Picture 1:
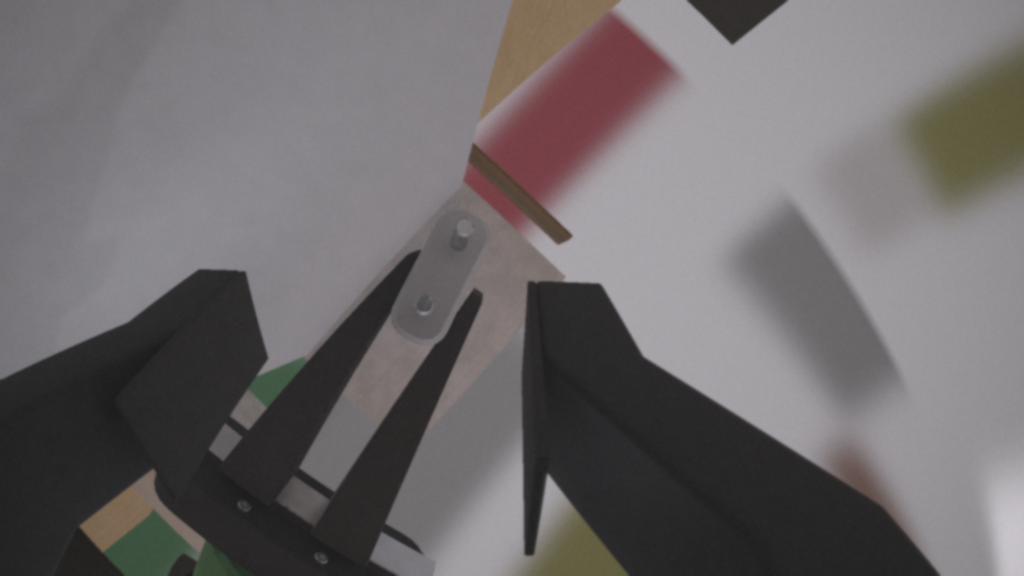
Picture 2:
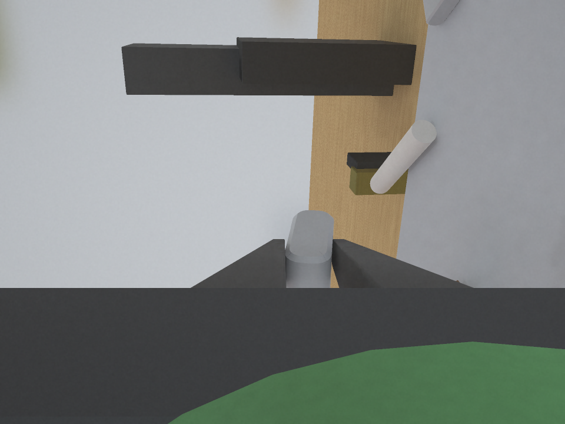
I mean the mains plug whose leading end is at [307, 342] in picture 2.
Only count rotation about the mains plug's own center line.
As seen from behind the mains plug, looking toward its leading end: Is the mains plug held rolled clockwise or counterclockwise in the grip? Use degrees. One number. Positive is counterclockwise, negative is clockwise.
-8
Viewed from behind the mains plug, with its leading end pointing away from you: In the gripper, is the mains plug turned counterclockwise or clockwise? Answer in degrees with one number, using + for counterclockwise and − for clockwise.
-8
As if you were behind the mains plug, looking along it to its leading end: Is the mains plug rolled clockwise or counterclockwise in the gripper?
clockwise
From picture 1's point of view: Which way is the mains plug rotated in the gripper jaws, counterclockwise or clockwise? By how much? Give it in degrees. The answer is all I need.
counterclockwise, 8 degrees
